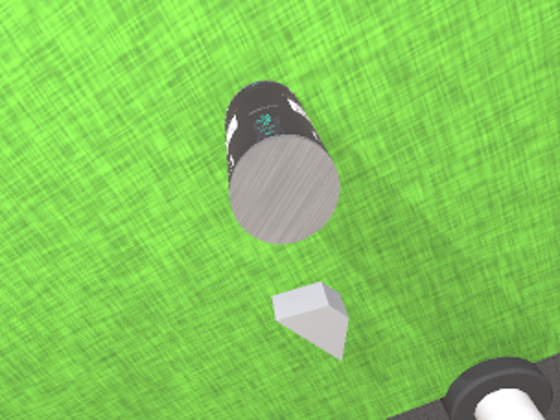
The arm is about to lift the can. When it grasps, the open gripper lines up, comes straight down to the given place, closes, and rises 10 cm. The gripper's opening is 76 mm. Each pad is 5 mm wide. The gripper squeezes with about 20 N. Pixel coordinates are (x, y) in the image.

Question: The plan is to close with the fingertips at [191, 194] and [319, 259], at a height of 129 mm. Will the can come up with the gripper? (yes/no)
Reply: no
